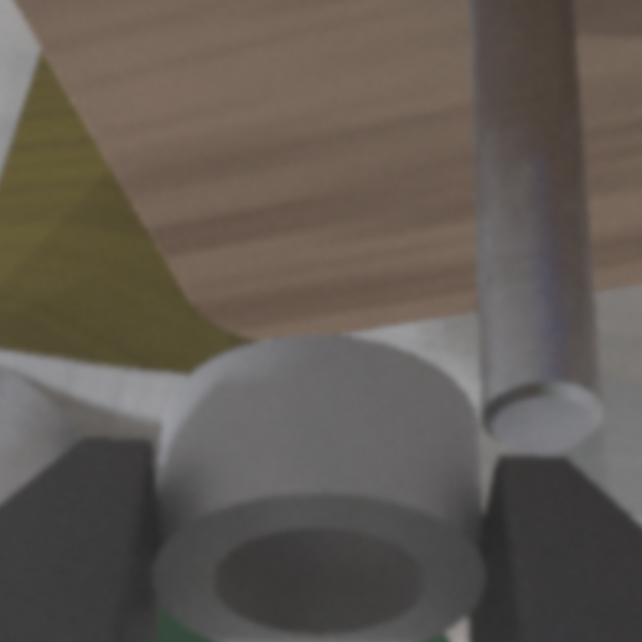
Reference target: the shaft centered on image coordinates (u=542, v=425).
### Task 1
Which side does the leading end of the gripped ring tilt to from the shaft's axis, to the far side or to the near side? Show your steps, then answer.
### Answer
If it were straight, the gripped ring would be seen about 56° from end-on
It's seen about 54° from end-on
Its rear end leans 56 - 54 = 2° to the near side, so its leading end points to the far side
Answer: far side
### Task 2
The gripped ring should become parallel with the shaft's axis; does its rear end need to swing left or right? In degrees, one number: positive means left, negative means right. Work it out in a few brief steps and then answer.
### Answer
Leading end at (319, 432)
10 mm back along its center line: (318, 565)
If it were straight, that would be at (315, 568)
The difference has a component of 3.6 px right
At about 16.29 px/mm, that's 3.6 / 16.29 = 0.2 mm
Its rear end leans asin(0.2 / 10) = 1° that way, so its leading end points left
Answer: 1
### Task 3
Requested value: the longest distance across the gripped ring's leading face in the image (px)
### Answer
314
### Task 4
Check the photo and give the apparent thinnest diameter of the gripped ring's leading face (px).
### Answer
184
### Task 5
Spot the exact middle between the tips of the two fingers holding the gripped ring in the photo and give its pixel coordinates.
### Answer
(319, 518)
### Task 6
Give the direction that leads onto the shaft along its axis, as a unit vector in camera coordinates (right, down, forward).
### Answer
[0.04, -0.89, 0.46]
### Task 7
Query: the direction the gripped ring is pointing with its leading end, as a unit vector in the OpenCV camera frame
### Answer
[0.02, -0.87, 0.49]
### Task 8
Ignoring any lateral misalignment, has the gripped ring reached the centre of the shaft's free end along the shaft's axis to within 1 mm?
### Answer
yes
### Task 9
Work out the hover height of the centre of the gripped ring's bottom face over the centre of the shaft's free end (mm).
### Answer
0.5
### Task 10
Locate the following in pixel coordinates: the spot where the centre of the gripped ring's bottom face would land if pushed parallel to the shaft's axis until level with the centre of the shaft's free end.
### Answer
(320, 425)
